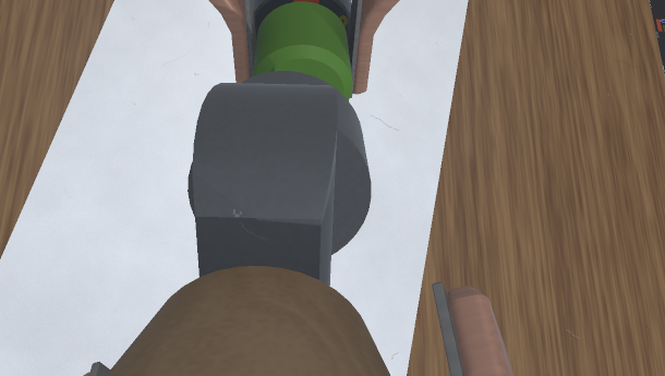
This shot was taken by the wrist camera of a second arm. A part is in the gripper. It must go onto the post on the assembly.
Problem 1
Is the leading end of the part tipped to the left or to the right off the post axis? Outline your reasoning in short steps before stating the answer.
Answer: Leading end at (285,143)
30 mm back along its center line: (273,244)
If it were straight, that would be at (281,288)
The difference has a component of 7.2 px to the left
At about 7.34 px/mm, that's 7.2 / 7.34 = 1.0 mm
Its back end leans asin(1.0 / 30) = 2° that way, so its leading end points to the right
Answer: Right
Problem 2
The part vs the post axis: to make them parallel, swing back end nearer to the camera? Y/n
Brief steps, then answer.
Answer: If it were straight, the part would be seen about 43° from end-on
It's seen about 27° from end-on
Its back end leans 43 - 27 = 16° nearer to the camera, so its leading end points further from the camera
Answer: No
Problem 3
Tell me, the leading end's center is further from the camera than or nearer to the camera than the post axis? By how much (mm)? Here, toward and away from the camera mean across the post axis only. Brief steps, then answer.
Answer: Leading end at (285,143), post at (302,93)
Gap along the axis ≈ 20.6 mm
Pushed straight on, it lands at (287,77)
Its miss has a component of 15.7 px nearer to the camera
Scale that way ≈ 3.78 px/mm
Offset = 15.7 / 3.78 = 4.2 mm
Answer: Nearer, 4.2 mm
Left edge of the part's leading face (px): (208,141)
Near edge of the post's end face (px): (303,58)
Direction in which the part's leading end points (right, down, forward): [0.01, -0.40, 0.92]
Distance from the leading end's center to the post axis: 5.3 mm
